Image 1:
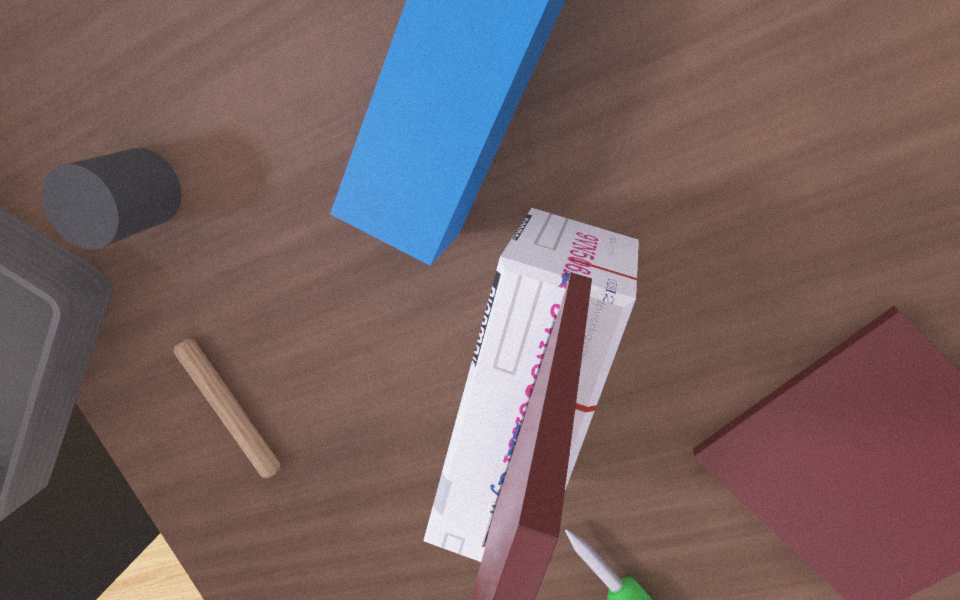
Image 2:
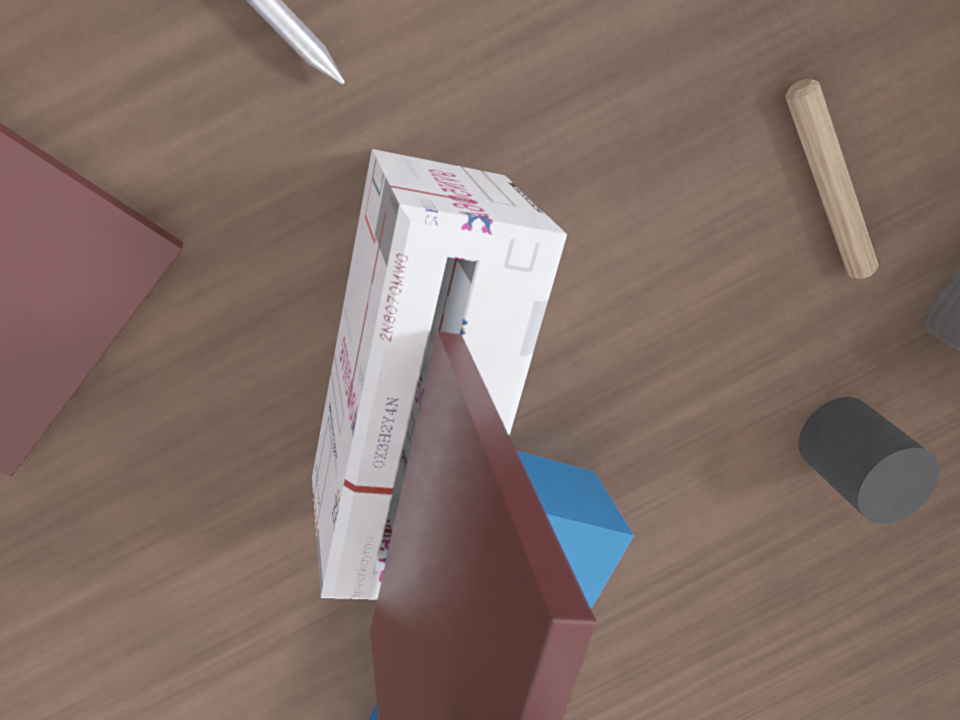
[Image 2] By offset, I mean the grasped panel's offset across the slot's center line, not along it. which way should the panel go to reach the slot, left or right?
right

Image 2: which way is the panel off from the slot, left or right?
left

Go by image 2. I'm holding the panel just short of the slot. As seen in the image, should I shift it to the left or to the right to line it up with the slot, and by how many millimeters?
To the right, 5 mm

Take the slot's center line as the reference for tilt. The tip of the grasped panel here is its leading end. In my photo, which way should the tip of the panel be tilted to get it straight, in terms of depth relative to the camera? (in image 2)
Toward the camera

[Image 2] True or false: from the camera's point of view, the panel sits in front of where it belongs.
False

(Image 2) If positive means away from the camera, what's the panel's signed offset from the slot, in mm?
+12 mm

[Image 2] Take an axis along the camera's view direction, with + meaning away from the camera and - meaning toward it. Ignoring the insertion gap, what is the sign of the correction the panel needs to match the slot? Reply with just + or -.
-
